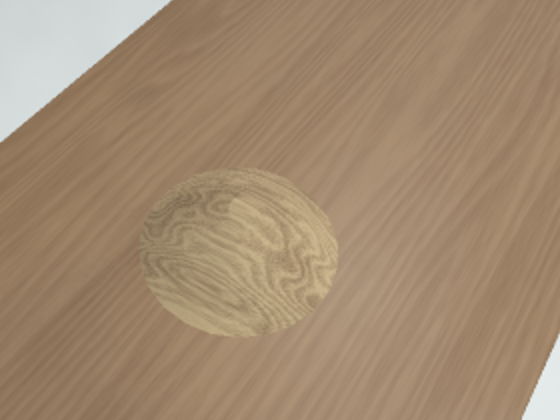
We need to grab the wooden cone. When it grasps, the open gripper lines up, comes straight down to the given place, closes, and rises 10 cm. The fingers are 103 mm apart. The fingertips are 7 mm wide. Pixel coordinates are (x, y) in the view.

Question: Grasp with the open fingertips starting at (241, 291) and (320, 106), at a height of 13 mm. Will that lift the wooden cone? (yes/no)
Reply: no
